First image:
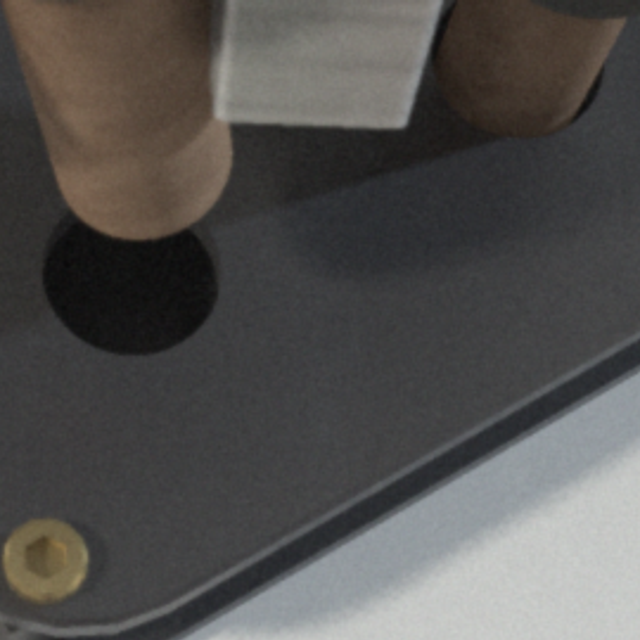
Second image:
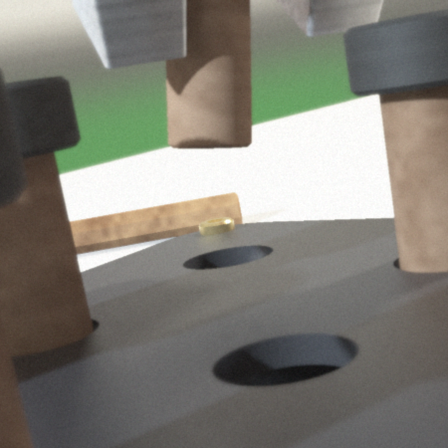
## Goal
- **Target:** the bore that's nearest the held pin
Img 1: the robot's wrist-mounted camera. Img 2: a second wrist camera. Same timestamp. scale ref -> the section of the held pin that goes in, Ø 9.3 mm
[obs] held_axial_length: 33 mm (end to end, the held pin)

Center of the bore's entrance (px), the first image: (132, 270)
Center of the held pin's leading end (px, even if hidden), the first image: (144, 161)
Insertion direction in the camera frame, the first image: [-0.04, 0.21, 0.98]
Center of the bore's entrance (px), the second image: (227, 257)
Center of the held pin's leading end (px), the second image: (210, 147)
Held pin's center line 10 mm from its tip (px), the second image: (208, 54)
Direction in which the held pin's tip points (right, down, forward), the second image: [0.01, 0.98, 0.19]
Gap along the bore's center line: 12.6 mm
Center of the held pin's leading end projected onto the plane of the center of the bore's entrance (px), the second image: (229, 257)
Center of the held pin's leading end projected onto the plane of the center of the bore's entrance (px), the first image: (132, 259)

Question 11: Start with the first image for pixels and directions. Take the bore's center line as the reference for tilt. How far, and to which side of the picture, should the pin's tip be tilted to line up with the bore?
9° to the left

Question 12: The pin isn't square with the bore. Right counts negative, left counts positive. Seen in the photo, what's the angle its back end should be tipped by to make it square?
-9°

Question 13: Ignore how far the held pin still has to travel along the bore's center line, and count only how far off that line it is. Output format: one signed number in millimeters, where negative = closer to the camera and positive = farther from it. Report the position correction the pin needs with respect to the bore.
-0.7

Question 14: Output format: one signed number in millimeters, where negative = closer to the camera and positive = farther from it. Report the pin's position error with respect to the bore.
0.7
